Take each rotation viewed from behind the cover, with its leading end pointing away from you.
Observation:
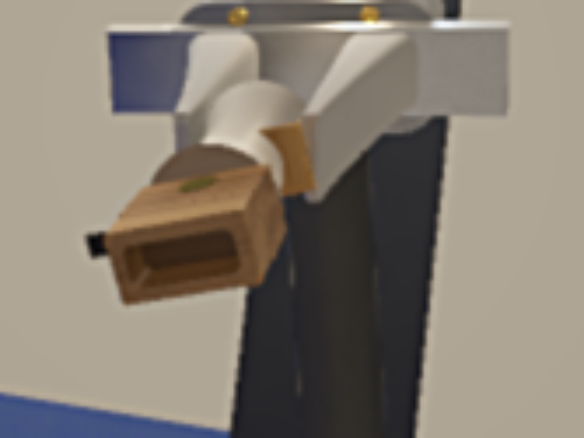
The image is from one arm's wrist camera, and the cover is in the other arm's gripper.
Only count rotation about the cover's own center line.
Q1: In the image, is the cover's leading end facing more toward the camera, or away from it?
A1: toward
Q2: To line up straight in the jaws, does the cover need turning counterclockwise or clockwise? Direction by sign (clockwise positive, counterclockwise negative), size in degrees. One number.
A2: -12
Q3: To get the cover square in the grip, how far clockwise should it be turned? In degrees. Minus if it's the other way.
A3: -12
